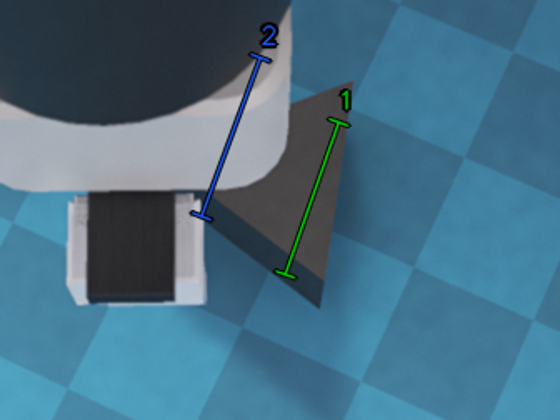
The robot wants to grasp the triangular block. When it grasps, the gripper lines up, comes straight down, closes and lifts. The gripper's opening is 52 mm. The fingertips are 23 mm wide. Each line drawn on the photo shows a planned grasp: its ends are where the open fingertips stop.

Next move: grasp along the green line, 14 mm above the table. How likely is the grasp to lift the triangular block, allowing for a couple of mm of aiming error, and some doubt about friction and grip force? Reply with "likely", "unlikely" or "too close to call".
unlikely
